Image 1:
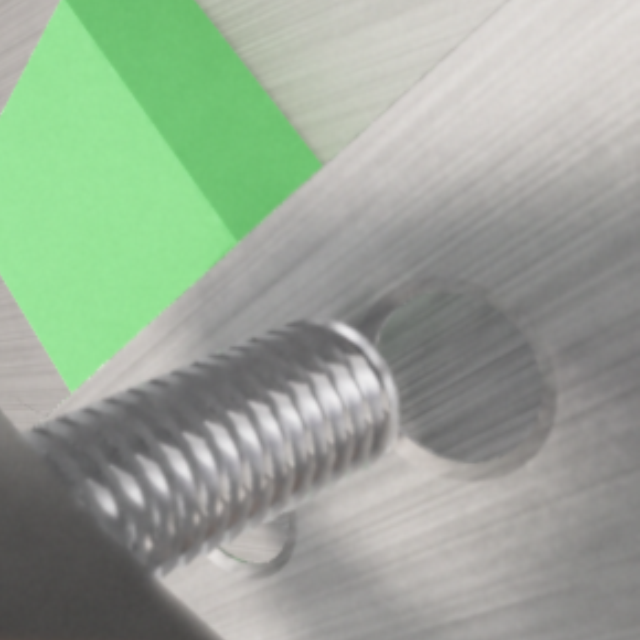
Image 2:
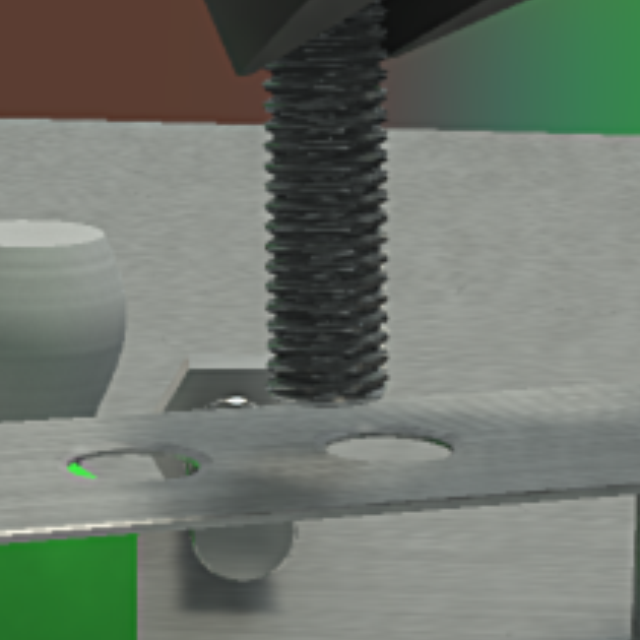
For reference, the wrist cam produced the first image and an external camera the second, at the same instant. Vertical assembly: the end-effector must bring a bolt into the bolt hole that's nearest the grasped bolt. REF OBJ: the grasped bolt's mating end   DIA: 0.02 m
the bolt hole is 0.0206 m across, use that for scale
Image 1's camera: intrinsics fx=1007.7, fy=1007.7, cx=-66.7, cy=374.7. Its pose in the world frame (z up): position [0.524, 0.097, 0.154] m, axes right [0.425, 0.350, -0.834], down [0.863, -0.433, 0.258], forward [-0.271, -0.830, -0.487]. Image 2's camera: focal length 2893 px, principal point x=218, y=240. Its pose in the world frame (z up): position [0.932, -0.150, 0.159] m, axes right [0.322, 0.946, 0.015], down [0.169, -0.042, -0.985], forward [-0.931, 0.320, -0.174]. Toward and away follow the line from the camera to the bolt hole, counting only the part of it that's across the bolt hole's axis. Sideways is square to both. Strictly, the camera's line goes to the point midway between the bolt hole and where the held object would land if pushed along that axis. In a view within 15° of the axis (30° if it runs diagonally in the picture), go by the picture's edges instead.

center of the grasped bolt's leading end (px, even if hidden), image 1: x=331, y=392
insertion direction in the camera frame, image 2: [-0.02, 0.98, 0.17]
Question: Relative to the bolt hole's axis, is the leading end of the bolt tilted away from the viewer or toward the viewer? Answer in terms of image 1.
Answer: toward
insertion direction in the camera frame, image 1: [0.83, -0.26, 0.49]
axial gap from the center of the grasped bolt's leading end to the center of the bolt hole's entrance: 7.6 mm
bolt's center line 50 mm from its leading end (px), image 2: x=325, y=81
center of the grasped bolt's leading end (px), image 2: x=327, y=392
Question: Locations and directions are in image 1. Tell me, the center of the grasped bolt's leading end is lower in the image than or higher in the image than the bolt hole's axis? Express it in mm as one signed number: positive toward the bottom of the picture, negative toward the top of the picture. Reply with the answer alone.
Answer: -4.0
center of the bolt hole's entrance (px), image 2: x=388, y=442
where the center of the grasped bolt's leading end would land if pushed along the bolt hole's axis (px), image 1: x=370, y=376
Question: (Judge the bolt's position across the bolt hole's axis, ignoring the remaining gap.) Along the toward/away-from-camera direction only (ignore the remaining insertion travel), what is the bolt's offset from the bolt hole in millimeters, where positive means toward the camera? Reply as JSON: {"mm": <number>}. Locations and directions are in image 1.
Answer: {"mm": -9.1}
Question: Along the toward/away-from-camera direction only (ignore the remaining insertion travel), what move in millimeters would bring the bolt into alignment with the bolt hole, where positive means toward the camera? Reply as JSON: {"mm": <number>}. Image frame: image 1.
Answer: {"mm": 9.1}
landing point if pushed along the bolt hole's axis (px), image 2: x=326, y=439
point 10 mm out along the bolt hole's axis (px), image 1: x=393, y=403
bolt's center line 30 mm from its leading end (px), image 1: x=147, y=478
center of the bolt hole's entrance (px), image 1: x=446, y=380
